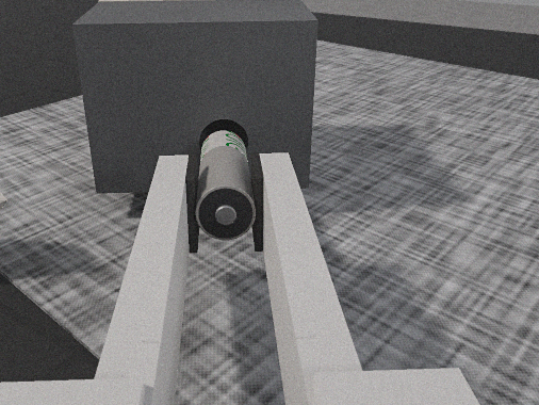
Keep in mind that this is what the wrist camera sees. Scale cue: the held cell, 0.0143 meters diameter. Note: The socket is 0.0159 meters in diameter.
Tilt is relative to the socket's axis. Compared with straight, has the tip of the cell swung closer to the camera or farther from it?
farther

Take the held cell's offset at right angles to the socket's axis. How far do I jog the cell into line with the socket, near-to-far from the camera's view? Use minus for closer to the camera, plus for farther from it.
-2.4 mm

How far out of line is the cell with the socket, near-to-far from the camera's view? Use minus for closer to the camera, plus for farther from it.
+2.4 mm

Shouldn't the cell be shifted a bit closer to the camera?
Yes
